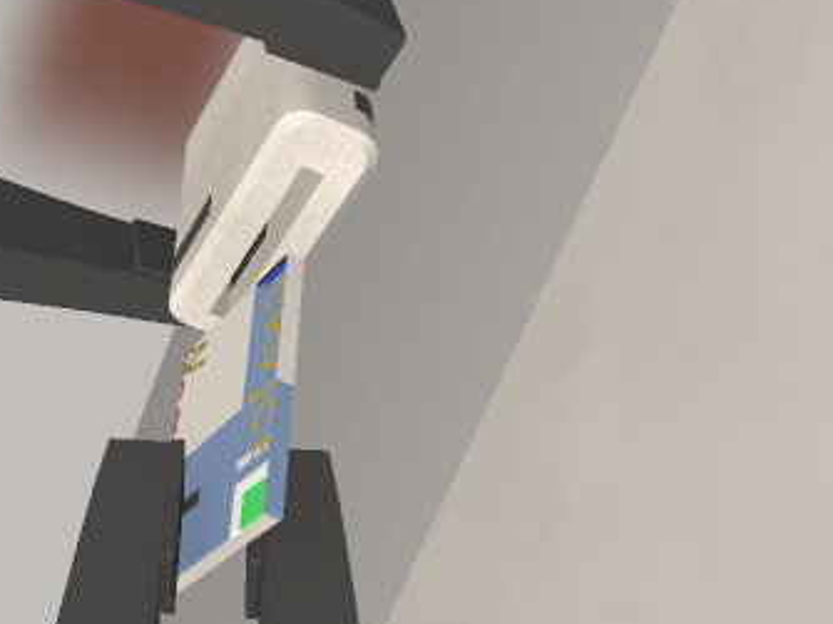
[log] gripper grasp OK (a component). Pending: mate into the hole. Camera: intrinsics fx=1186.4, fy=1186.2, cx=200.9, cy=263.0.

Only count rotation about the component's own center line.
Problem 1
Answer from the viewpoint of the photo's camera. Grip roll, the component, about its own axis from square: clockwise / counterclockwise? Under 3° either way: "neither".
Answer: Clockwise
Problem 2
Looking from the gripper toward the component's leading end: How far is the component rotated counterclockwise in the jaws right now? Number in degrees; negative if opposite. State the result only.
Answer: -27.5
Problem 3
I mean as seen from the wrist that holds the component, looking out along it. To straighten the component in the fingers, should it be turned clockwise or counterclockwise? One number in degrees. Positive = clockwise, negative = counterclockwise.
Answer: -27.5
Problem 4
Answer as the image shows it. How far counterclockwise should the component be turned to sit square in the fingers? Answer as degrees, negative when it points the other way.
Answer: +27.5
